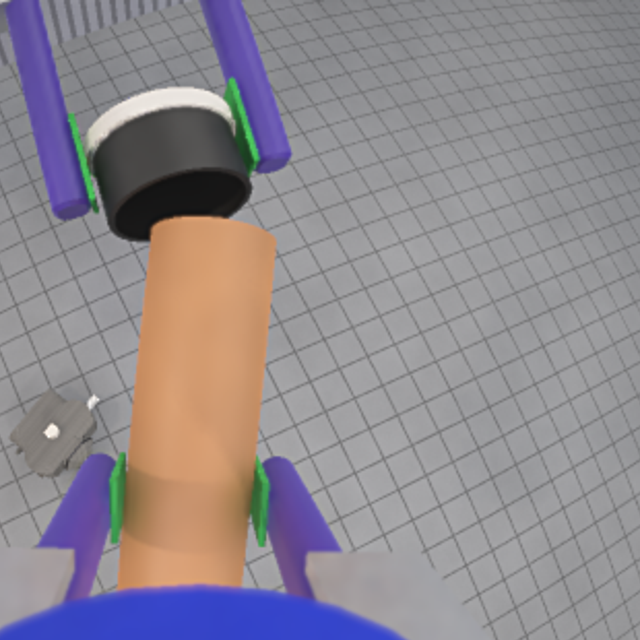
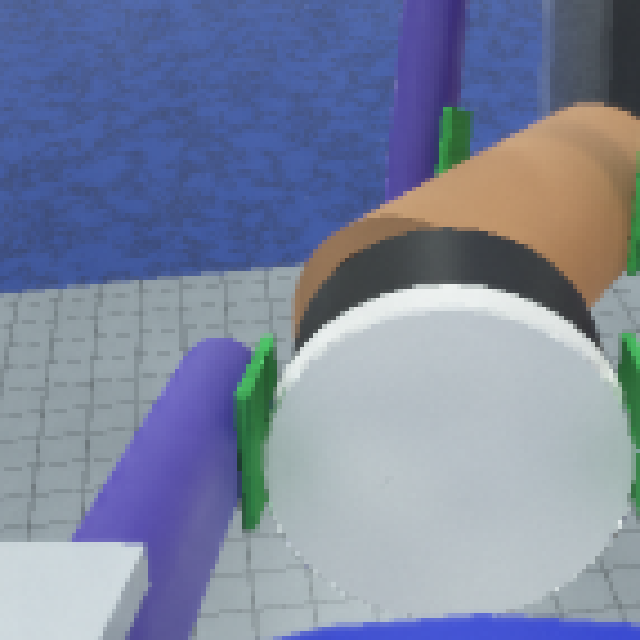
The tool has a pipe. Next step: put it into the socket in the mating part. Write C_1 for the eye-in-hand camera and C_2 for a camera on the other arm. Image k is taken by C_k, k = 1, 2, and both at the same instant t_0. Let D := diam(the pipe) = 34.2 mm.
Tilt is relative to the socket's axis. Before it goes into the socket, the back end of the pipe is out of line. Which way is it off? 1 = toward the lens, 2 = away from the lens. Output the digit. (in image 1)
2

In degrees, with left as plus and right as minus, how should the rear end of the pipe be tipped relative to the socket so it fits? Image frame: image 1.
-22°

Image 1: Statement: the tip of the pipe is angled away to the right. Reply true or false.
true

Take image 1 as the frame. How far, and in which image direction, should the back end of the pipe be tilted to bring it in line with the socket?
22° to the right

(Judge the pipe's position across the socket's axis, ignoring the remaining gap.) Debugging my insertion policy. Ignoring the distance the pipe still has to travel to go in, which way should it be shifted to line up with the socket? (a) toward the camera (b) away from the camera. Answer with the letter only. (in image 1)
a

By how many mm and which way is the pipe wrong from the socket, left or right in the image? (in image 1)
6.2 mm right

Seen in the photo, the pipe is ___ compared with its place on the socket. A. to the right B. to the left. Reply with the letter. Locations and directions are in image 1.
A
